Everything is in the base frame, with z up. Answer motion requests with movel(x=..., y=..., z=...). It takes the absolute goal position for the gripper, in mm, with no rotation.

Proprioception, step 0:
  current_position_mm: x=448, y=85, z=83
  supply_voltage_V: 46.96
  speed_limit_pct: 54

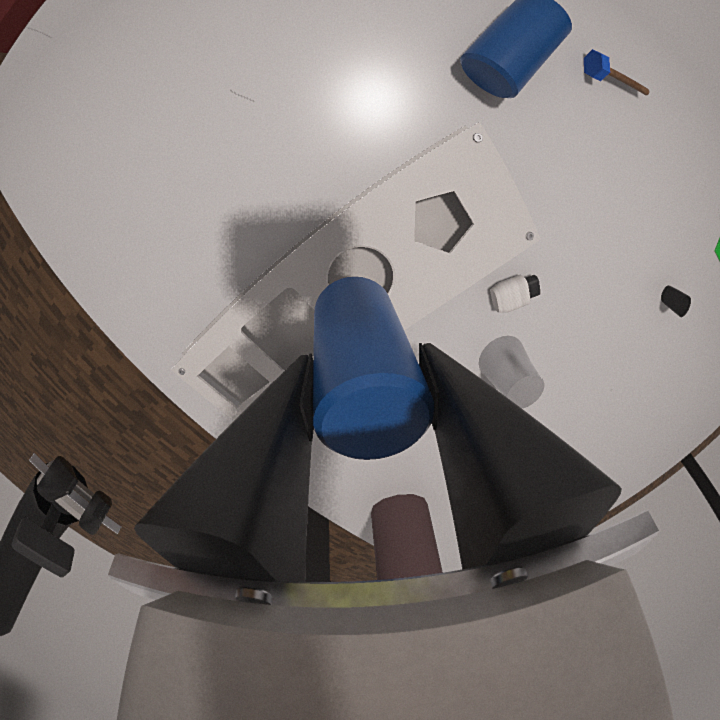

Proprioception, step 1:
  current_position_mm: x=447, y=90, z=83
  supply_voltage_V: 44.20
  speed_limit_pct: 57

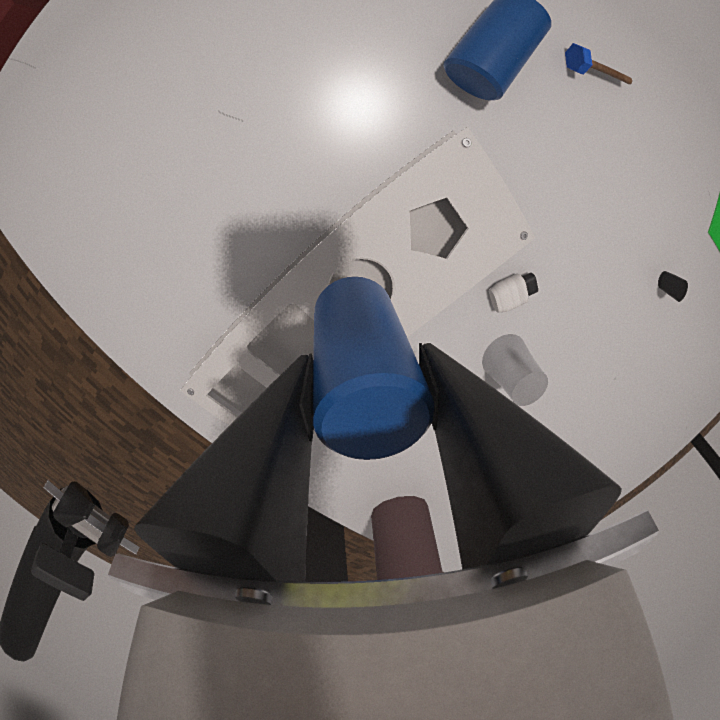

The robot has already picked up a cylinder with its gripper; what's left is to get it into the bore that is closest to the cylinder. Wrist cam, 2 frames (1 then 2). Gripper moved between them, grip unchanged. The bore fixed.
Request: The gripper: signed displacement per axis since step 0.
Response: x=-1, y=5, z=0
